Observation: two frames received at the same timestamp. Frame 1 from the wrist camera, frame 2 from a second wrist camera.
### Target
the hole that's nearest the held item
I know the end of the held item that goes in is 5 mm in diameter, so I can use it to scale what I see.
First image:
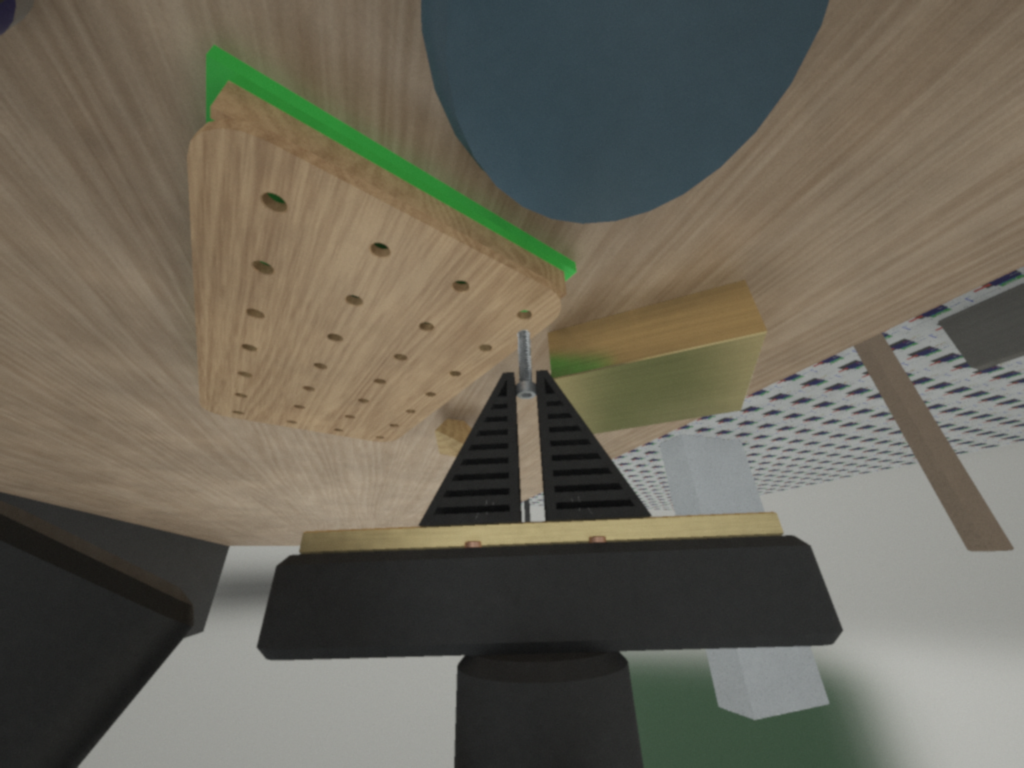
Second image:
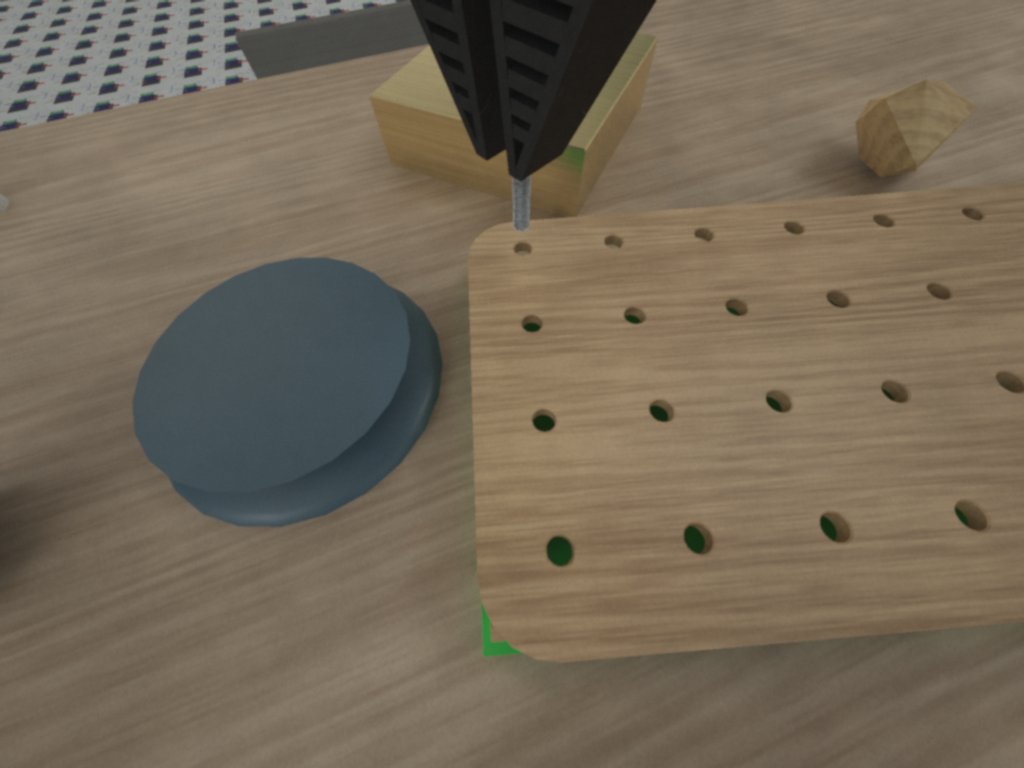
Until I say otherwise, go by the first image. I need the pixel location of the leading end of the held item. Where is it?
(523, 333)
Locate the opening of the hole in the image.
(524, 315)
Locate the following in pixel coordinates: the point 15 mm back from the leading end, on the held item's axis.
(525, 365)
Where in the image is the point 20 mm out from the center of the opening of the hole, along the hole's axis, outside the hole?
(526, 356)
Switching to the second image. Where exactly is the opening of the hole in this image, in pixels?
(522, 248)
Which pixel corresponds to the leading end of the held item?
(521, 226)
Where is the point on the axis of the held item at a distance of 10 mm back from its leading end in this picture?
(521, 196)
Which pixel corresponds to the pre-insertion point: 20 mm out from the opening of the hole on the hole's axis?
(522, 192)
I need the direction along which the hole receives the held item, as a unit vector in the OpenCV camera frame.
[0.03, 0.45, 0.89]
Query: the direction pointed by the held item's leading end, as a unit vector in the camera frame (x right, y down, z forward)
[0.02, 0.45, 0.89]
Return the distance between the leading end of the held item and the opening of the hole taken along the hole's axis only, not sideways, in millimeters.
9.8
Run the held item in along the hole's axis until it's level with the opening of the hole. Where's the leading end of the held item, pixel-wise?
(521, 251)
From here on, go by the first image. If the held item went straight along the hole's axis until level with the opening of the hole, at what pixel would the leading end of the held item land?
(522, 313)
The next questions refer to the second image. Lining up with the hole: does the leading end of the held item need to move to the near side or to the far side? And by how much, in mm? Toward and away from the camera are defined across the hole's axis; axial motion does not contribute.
1.5 mm to the far side
